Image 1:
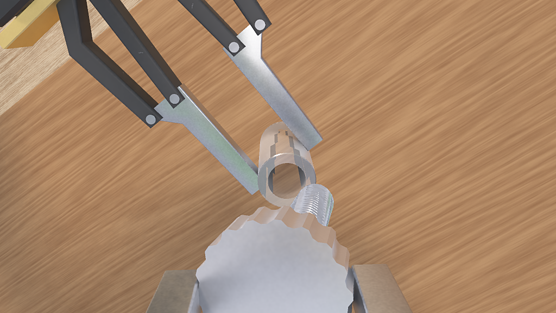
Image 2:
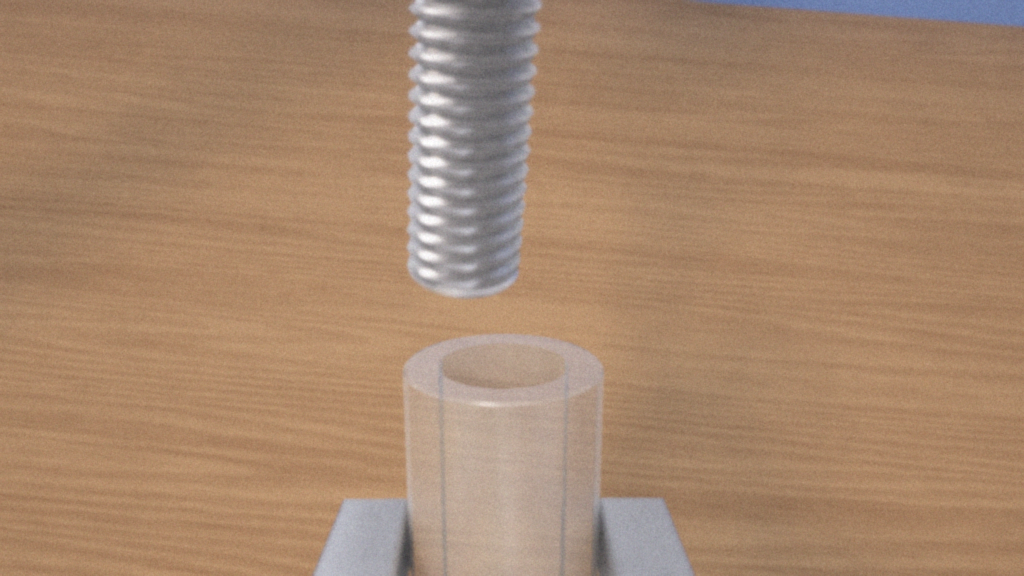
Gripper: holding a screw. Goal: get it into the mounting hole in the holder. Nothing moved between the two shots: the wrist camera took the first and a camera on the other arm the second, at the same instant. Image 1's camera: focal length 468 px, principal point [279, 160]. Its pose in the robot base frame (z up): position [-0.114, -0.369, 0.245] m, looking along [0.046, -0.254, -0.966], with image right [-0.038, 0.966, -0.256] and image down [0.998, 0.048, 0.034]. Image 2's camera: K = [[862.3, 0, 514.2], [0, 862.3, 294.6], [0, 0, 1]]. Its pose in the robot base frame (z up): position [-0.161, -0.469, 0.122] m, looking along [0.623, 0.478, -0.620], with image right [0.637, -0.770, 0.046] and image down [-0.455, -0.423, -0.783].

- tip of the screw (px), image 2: [463, 273]
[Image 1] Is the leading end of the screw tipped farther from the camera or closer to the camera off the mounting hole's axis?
farther
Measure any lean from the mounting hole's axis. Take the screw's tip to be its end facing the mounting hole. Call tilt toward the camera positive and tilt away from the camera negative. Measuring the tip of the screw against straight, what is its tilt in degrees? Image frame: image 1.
-11°
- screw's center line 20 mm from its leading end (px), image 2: [469, 137]
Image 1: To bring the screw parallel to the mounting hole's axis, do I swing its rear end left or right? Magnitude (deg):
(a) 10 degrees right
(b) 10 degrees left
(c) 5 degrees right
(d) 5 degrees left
a
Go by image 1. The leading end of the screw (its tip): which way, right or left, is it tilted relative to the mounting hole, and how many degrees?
Right, 10°
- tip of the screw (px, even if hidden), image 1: [315, 201]
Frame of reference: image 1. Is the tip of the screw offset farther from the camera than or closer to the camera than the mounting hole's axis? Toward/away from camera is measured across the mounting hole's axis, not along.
farther
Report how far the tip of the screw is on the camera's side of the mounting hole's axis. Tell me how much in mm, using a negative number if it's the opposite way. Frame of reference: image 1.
-8
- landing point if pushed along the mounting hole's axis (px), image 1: [313, 192]
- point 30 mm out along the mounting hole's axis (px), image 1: [289, 209]
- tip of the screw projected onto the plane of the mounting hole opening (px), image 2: [464, 335]
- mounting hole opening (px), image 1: [286, 181]
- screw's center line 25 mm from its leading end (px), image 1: [307, 217]
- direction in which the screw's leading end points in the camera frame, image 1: [0.19, -0.16, 0.97]
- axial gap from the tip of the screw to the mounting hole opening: 9 mm
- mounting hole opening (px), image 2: [503, 364]
